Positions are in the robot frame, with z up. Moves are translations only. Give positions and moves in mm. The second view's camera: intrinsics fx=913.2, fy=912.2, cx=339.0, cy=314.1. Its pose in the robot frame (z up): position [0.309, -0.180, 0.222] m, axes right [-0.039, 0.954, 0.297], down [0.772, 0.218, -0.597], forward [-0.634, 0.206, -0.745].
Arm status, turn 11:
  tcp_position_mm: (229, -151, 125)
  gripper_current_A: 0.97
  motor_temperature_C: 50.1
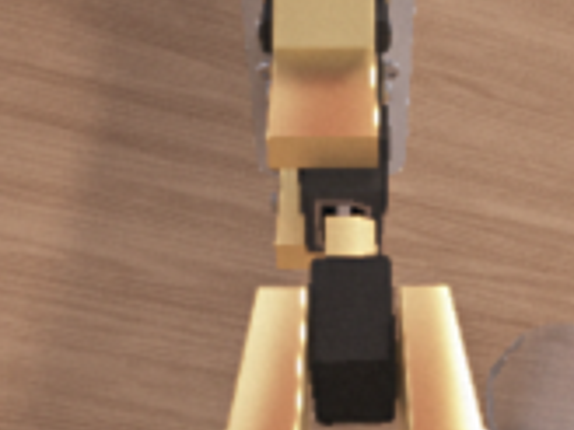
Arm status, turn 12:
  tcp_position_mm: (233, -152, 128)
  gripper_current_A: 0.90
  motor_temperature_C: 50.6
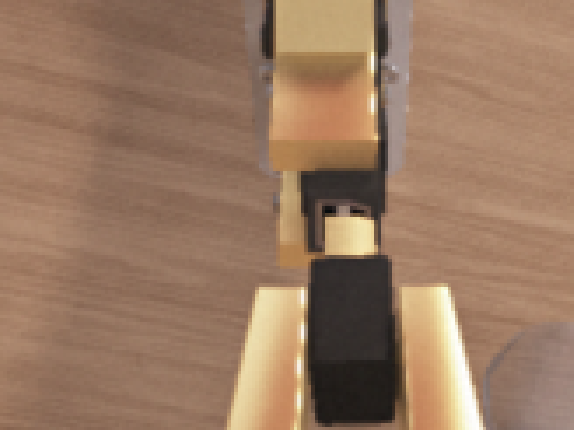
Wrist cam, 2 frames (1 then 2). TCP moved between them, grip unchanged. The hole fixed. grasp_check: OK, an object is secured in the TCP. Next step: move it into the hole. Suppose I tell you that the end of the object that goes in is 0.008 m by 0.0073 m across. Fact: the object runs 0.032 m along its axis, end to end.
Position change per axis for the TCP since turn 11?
(4, -1, 3)
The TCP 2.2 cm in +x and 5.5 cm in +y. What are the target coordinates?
(255, -97, 128)
